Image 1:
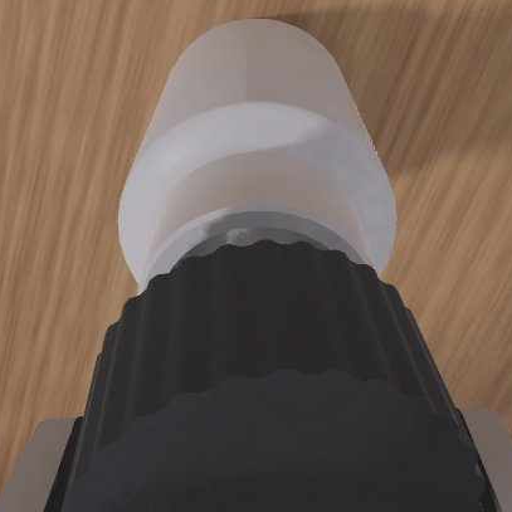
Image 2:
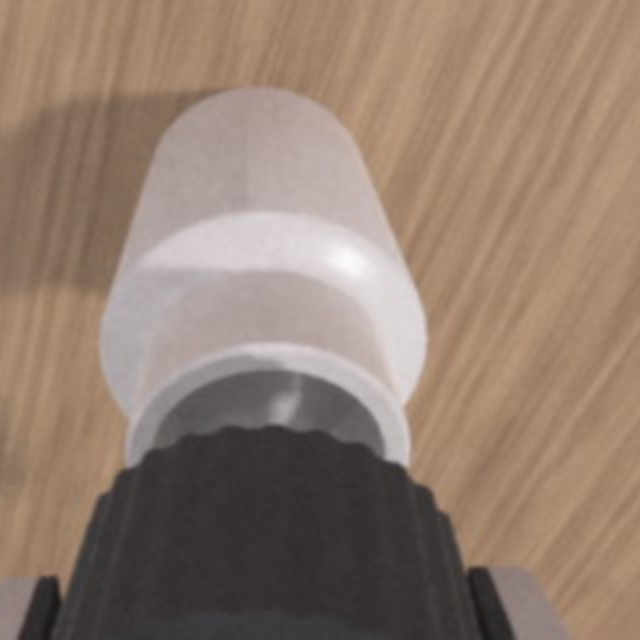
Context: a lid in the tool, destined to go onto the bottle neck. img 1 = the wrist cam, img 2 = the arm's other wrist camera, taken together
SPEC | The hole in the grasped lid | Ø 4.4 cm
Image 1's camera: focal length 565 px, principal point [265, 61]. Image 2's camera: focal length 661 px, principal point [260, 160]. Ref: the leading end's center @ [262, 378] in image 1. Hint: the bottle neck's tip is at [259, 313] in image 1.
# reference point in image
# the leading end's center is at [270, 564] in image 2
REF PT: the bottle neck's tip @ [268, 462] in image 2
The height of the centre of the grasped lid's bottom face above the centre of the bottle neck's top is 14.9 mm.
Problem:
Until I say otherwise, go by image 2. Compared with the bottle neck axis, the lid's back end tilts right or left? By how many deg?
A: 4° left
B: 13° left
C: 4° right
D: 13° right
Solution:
A

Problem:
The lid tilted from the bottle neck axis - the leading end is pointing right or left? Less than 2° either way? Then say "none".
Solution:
right

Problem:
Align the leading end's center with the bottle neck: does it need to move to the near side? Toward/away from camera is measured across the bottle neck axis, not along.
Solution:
yes

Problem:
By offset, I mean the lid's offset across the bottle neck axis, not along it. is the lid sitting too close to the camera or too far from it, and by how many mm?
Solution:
too far from the camera, 2 mm
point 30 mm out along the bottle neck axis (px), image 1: [262, 490]
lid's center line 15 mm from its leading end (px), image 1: [272, 479]
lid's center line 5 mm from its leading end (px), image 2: [268, 603]
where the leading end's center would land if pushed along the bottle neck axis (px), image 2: [266, 470]
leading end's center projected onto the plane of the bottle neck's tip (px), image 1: [260, 305]

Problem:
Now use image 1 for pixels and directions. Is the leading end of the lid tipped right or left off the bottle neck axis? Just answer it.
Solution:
left
